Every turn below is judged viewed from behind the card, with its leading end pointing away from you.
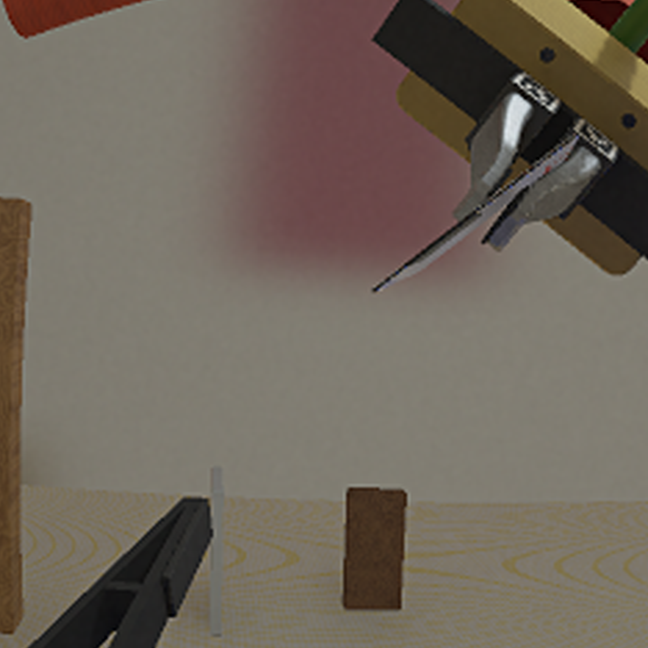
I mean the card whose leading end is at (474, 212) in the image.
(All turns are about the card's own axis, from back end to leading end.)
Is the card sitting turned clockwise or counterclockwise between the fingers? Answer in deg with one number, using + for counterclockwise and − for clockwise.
+14
